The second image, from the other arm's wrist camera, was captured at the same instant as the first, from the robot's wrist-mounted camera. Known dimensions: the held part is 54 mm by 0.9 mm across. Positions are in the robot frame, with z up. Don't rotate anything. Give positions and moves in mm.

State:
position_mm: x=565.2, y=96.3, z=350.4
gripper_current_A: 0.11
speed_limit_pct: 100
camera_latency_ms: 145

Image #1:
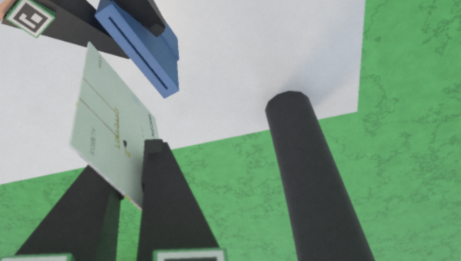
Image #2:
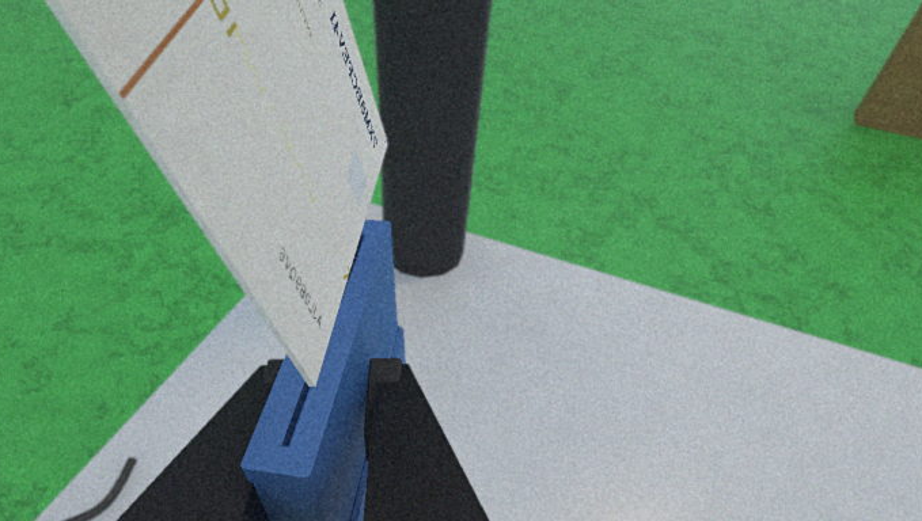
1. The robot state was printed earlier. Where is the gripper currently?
x=565.2, y=96.3, z=350.4
